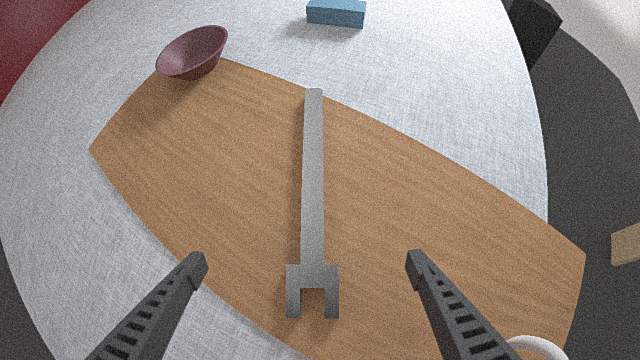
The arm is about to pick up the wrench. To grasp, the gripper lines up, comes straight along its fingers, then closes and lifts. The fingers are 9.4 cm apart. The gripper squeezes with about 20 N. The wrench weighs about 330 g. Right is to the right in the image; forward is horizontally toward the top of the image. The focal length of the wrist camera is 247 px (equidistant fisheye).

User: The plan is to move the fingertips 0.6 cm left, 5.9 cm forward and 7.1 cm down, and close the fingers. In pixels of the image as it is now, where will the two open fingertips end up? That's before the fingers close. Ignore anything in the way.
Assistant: [246, 195] and [363, 192]

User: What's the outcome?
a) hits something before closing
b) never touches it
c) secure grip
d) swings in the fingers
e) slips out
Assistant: c
